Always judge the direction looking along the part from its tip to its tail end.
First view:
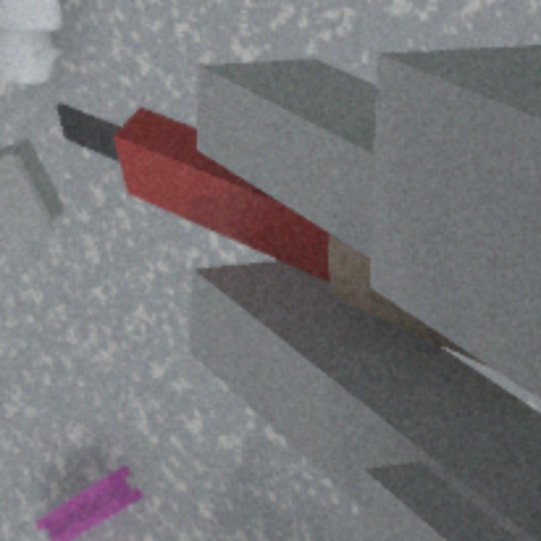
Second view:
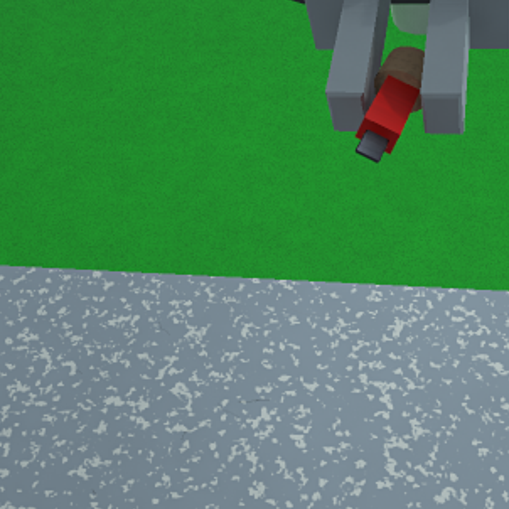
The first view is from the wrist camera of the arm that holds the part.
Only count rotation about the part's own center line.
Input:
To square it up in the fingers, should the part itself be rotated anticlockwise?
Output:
yes
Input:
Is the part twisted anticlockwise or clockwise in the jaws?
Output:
clockwise
